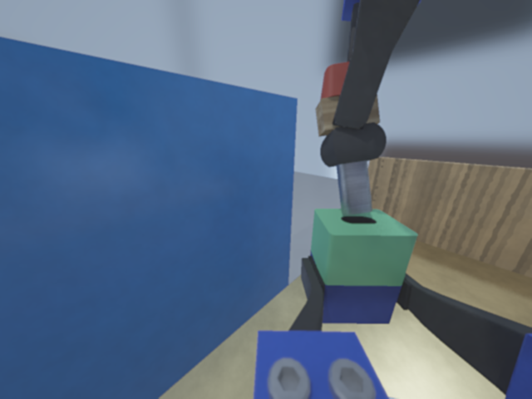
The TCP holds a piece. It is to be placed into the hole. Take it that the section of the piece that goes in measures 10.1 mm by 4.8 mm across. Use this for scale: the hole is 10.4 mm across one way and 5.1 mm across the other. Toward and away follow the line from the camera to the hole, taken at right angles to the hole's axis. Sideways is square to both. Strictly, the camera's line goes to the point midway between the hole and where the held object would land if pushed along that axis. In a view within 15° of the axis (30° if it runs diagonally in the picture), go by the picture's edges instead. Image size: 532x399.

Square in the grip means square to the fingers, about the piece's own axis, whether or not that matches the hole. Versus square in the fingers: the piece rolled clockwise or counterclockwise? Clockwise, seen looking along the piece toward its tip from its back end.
Counterclockwise

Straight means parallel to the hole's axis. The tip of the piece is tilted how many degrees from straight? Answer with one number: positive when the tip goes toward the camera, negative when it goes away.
+10°

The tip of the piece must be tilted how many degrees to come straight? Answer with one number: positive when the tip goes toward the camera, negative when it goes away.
-10°

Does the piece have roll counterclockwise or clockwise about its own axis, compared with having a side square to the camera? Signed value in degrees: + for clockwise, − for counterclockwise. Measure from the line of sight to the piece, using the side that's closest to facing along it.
-26

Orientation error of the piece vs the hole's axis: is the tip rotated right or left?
Right

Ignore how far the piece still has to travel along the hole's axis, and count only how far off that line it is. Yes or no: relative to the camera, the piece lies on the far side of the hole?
Yes

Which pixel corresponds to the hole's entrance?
(358, 219)

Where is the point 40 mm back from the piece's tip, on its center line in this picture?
(343, 93)

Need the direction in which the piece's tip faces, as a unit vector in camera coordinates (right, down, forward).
[0.14, 0.99, 0.05]

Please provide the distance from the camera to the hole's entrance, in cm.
6.6 cm

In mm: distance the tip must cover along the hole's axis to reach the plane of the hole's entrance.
1.8 mm

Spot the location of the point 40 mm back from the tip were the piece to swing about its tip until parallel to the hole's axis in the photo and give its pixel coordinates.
(381, 75)

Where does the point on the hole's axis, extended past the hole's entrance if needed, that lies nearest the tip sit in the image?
(359, 215)

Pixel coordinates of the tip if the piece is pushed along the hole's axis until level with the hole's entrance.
(355, 217)

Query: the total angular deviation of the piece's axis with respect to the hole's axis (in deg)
18°
